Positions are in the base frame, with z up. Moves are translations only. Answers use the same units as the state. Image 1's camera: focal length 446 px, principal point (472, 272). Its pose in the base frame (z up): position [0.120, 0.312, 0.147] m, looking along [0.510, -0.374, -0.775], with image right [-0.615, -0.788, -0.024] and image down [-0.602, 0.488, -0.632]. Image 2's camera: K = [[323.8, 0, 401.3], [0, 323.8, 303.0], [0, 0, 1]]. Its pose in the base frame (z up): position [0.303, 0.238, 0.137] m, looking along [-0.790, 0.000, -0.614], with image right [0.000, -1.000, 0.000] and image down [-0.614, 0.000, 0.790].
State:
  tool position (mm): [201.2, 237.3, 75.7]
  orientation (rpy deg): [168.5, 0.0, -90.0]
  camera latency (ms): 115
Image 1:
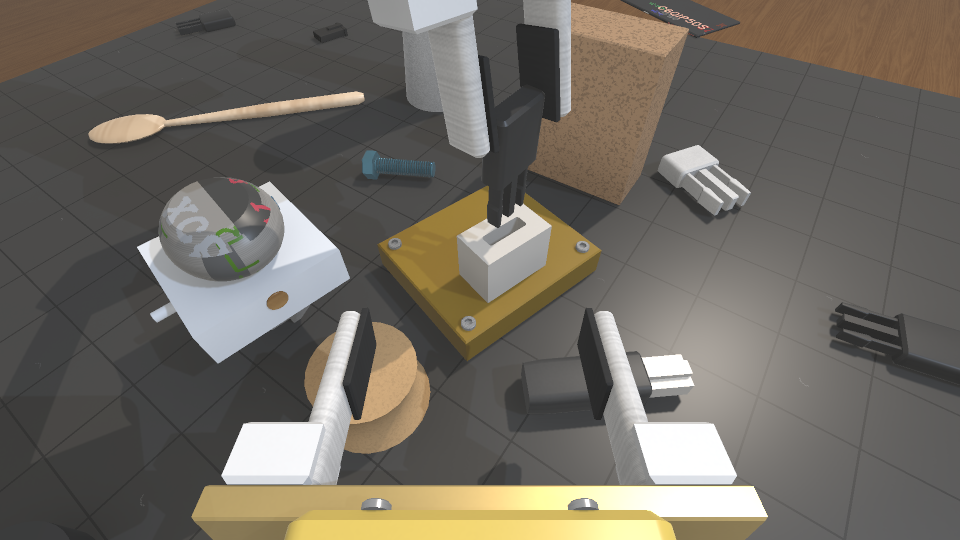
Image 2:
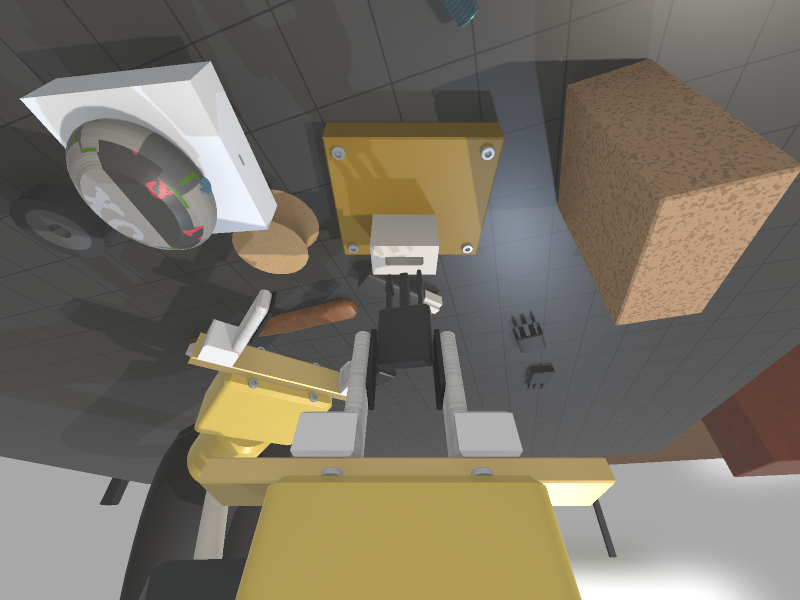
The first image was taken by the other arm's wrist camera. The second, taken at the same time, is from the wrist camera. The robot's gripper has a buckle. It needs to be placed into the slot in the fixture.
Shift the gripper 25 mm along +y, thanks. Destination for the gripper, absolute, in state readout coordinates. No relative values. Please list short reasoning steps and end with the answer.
Now at [201.2, 237.3, 75.7]
Move by [0.0, 25.0, 0.0]
x: 201.2 + 0.0 = 201.2
y: 237.3 + 25.0 = 262.3
z: 75.7 + 0.0 = 75.7
Final answer: [201.2, 262.3, 75.7]
